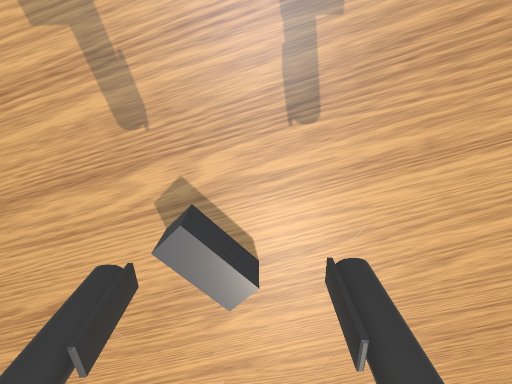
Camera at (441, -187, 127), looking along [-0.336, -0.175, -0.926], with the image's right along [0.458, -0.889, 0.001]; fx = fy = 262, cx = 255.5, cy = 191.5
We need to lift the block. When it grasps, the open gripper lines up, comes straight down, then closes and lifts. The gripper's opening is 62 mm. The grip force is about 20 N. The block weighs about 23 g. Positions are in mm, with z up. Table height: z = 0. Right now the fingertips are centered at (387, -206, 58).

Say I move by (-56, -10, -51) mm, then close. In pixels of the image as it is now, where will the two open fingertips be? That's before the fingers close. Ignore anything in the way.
(159, 291) and (265, 288)

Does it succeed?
No

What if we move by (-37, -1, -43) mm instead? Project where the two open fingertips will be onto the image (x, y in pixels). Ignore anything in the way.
(151, 271) and (269, 267)

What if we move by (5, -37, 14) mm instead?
(240, 339) and (449, 334)
